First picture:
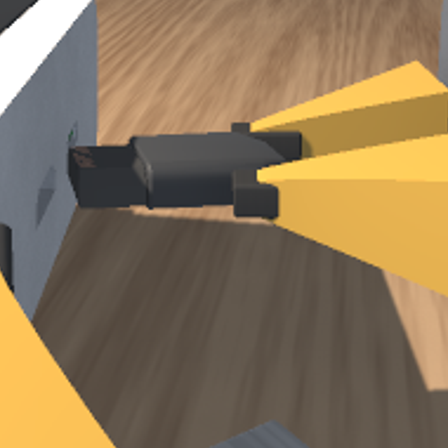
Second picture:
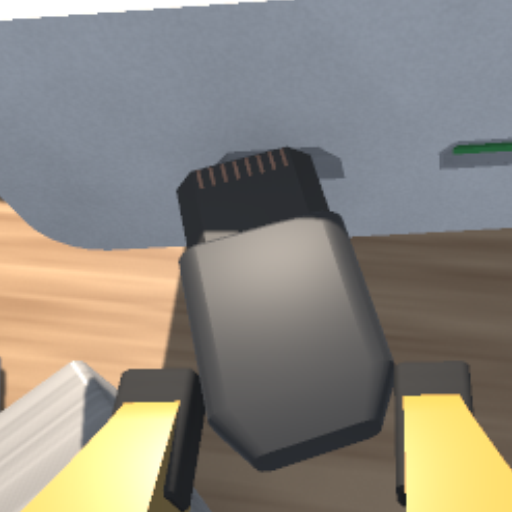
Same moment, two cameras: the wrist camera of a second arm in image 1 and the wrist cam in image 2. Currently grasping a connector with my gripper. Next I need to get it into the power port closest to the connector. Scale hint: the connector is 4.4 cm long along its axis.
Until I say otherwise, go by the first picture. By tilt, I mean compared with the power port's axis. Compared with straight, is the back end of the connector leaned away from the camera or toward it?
Away from the camera

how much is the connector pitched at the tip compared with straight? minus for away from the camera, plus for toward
+16°

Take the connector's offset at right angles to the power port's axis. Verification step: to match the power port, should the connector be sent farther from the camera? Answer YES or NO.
YES

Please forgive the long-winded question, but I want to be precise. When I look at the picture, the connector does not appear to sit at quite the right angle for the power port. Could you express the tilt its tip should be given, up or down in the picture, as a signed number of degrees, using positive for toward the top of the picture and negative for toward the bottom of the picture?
+7°

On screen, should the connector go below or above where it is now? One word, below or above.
below
